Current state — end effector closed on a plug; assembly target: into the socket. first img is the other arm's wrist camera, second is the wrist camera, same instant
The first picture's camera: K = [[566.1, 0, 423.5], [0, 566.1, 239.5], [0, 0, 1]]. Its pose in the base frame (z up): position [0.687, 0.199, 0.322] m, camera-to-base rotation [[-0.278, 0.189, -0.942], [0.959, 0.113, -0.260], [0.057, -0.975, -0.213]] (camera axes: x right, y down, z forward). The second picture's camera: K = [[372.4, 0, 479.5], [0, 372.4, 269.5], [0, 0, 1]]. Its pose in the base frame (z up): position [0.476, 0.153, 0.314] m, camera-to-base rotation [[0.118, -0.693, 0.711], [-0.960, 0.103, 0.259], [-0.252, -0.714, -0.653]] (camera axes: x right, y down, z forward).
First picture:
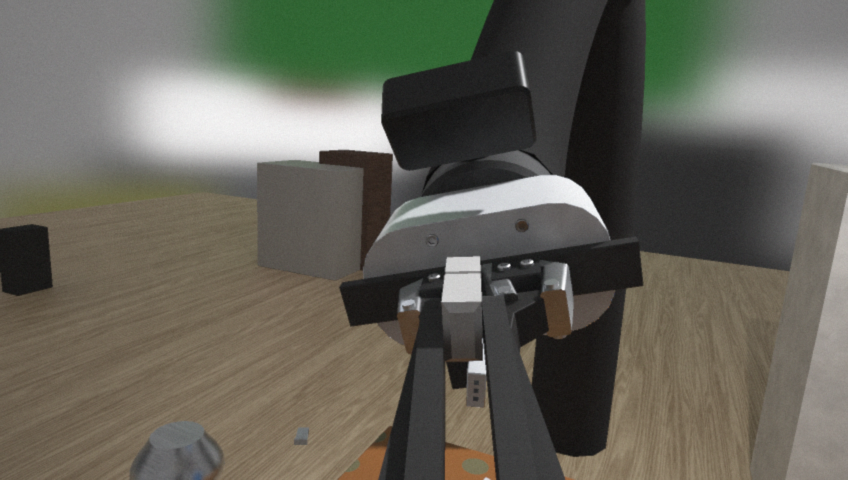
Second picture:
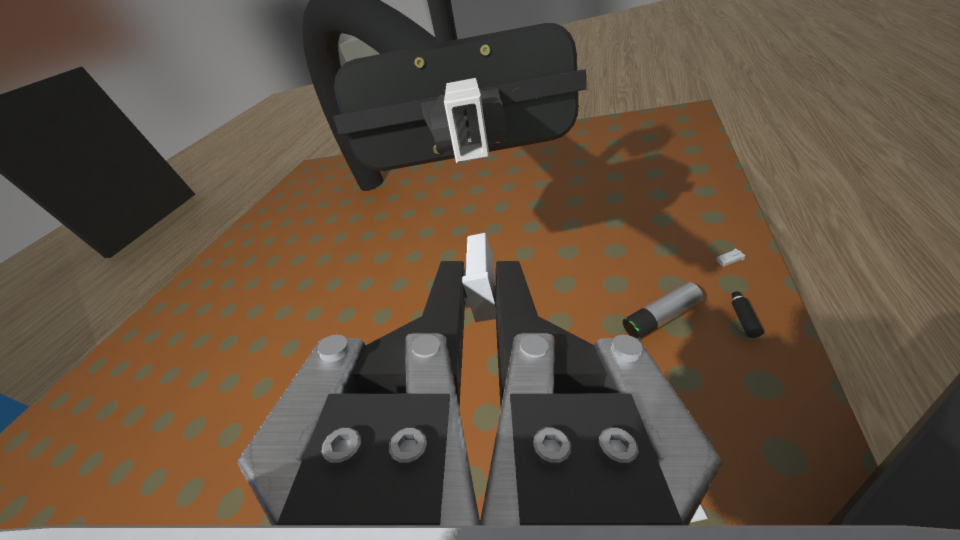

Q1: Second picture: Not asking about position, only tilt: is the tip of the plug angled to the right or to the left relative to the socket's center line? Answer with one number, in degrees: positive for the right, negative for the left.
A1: +3
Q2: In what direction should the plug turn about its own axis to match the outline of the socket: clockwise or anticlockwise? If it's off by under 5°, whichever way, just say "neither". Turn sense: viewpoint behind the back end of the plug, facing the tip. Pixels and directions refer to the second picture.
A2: neither
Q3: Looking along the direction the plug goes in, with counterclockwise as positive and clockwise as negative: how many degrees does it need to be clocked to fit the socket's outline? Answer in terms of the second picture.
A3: -4°
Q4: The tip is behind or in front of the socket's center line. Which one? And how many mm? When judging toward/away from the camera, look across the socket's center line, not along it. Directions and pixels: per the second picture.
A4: 31.1 mm behind
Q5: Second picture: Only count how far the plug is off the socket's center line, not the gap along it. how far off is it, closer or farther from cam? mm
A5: farther, 31.1 mm
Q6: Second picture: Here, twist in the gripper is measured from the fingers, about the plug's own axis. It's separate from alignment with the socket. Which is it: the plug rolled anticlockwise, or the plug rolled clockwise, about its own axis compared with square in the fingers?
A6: anticlockwise
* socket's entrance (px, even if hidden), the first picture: [464, 282]
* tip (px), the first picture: [476, 390]
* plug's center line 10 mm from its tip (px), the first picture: [477, 370]
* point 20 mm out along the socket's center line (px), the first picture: [465, 253]
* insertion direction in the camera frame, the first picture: [-0.08, 0.32, -0.94]
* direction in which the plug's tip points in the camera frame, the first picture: [-0.13, 0.33, -0.93]
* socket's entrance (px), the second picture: [467, 131]
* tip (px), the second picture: [481, 250]
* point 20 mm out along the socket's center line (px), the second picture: [470, 160]
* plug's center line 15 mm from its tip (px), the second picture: [481, 284]
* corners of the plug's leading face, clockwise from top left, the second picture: [467, 235], [485, 232], [494, 264], [476, 268]
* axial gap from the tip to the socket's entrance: 0.3 mm
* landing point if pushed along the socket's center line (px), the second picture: [480, 250]
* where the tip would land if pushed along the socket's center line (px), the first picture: [476, 391]
